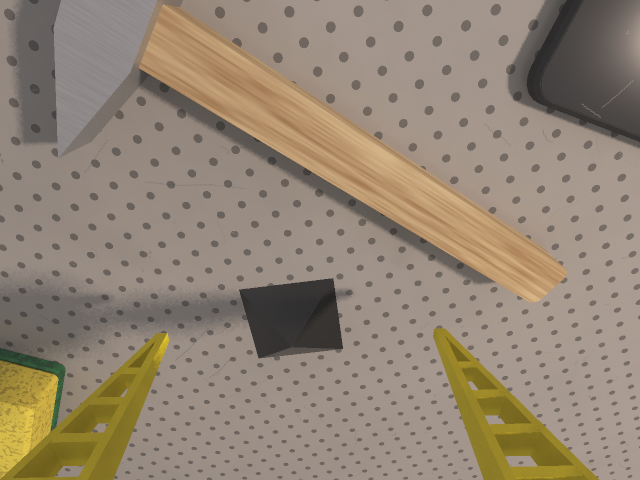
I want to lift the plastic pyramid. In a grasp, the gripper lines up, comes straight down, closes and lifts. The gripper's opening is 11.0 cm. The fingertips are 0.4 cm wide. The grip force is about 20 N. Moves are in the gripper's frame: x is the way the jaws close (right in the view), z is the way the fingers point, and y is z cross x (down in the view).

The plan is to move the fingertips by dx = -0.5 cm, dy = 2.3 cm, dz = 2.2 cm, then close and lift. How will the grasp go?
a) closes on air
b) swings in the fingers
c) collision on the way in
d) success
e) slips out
e

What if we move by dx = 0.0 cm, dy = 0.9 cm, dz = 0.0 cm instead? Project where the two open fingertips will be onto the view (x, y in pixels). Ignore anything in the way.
(172, 352) and (430, 347)

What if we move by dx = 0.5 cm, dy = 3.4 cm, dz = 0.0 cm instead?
(193, 393) and (434, 388)

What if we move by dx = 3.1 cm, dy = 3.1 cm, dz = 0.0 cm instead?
(249, 387) and (491, 383)
